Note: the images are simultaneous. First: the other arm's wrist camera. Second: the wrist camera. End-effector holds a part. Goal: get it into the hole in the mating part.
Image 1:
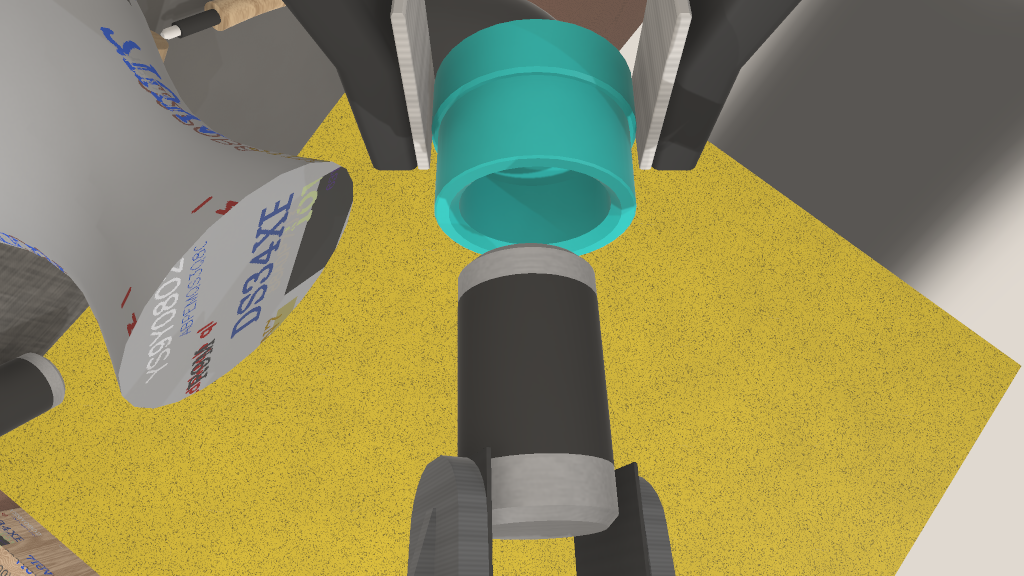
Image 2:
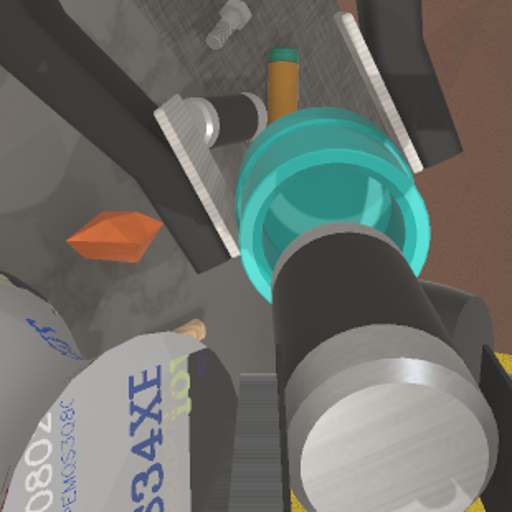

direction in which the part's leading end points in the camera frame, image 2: [-0.02, -0.26, 0.97]

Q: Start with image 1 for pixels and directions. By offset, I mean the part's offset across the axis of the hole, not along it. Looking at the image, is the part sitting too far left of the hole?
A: Yes

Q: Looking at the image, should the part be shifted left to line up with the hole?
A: No
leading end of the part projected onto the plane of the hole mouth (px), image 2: (333, 257)
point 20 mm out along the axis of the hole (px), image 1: (536, 306)
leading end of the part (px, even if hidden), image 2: (339, 282)

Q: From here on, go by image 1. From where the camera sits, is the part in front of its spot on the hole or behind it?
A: behind

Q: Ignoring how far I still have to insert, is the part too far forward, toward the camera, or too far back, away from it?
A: It's too far back.
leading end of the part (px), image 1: (525, 272)

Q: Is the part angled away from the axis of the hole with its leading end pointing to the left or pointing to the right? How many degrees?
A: 2° left

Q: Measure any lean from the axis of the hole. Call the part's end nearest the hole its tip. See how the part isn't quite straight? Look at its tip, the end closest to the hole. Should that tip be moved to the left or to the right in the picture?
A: Right
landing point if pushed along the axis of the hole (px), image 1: (525, 225)
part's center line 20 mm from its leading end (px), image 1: (530, 366)
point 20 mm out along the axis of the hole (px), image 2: (346, 287)
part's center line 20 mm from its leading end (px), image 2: (355, 336)
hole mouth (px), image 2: (334, 240)
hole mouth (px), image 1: (534, 216)

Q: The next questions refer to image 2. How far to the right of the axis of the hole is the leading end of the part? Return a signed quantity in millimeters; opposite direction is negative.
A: -1.1

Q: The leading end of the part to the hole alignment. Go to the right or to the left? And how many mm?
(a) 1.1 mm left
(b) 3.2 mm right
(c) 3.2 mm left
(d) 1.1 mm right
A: d

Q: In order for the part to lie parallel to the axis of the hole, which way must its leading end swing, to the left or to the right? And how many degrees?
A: 2° right

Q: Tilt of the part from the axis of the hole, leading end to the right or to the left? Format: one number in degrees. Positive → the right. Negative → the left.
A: -2
